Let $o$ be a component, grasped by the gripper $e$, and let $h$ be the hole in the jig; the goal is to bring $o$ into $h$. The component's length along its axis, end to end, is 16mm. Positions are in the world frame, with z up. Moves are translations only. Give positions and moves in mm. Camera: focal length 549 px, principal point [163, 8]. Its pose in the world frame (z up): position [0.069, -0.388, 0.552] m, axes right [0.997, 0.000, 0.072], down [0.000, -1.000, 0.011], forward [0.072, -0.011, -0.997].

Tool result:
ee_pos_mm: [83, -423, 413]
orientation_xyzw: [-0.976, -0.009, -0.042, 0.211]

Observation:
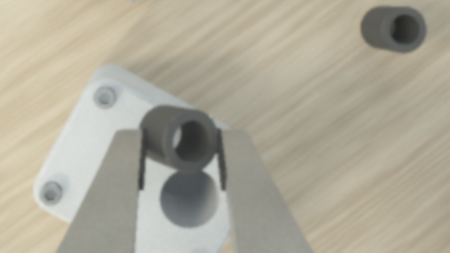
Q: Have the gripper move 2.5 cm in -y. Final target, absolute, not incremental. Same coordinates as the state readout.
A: [83, -448, 413]
